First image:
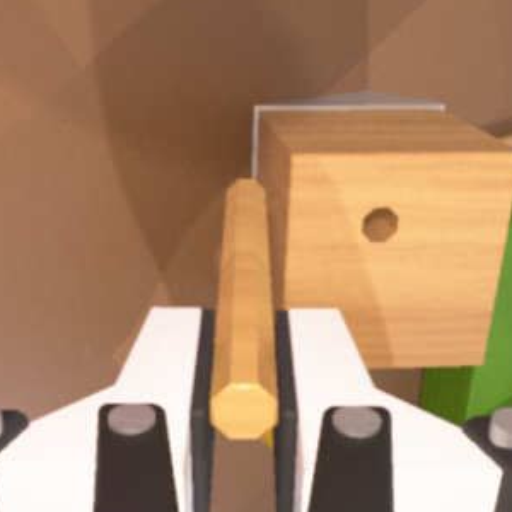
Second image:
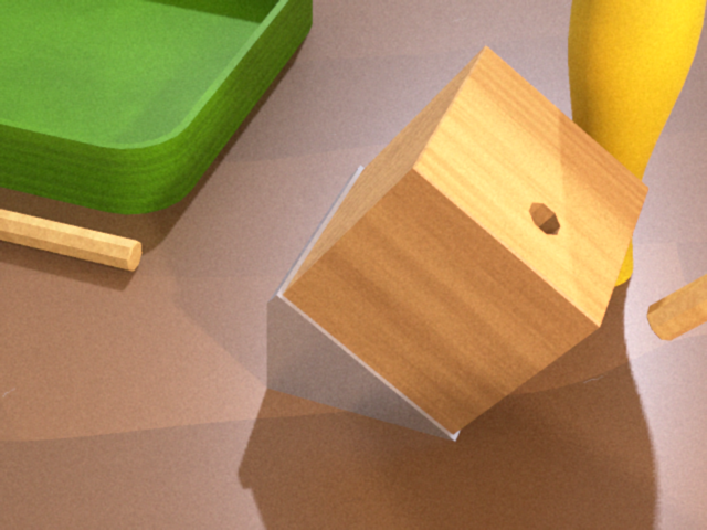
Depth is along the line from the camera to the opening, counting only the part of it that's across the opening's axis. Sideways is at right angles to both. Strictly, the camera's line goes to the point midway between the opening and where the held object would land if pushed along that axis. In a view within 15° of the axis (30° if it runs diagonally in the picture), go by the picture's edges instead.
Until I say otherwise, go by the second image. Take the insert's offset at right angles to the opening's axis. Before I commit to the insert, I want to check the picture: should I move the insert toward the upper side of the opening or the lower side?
Move it toward the upper side in the picture.

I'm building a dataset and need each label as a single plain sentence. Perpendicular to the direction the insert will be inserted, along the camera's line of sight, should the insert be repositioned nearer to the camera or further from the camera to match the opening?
It should be repositioned nearer to the camera.

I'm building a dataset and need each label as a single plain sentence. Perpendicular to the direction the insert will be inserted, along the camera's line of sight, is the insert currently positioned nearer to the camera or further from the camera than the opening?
It is positioned further from the camera.

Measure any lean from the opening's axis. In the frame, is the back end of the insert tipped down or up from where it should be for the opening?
down

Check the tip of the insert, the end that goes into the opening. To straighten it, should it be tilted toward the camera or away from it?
Away from it
